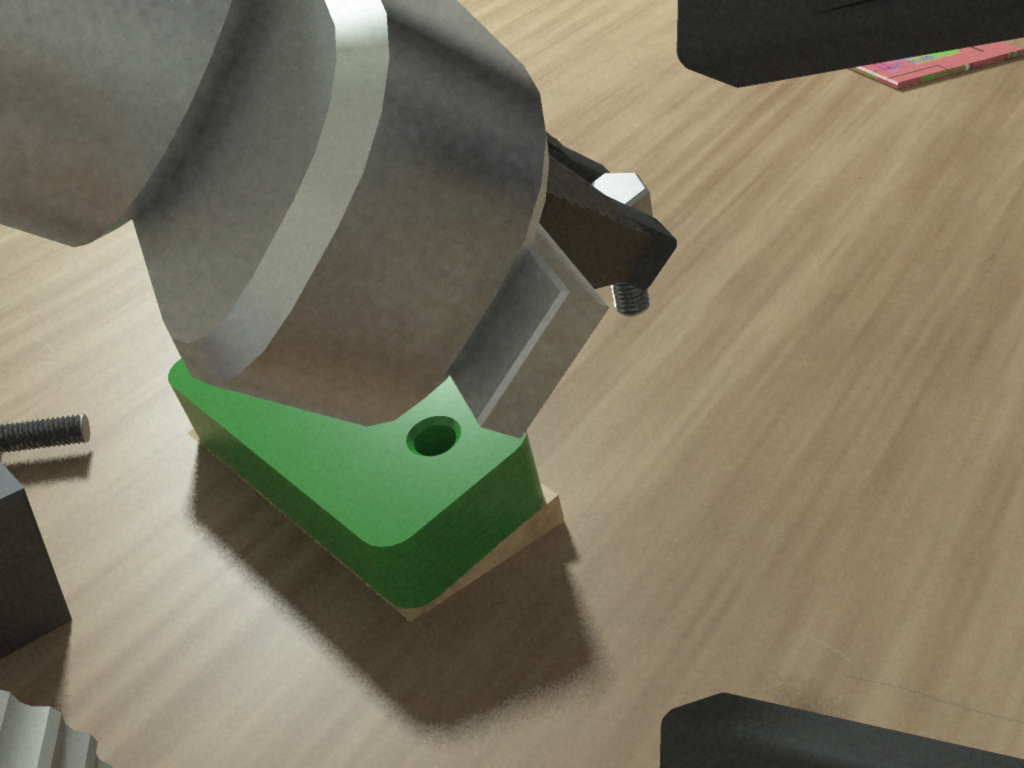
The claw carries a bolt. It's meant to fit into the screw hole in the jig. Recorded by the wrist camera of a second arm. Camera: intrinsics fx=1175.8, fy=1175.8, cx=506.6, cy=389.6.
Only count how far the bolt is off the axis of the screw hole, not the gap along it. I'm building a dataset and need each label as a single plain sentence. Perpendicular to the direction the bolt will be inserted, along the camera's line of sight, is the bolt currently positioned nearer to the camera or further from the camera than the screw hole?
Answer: It is positioned further from the camera.
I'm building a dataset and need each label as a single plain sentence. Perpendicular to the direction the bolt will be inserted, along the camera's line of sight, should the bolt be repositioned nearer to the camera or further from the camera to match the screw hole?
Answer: It should be repositioned nearer to the camera.
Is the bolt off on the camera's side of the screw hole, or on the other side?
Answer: the other side
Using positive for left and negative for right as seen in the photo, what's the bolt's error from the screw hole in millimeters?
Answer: -37.8 mm
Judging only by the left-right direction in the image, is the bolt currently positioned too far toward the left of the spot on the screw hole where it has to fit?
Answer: No
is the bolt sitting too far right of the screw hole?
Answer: yes
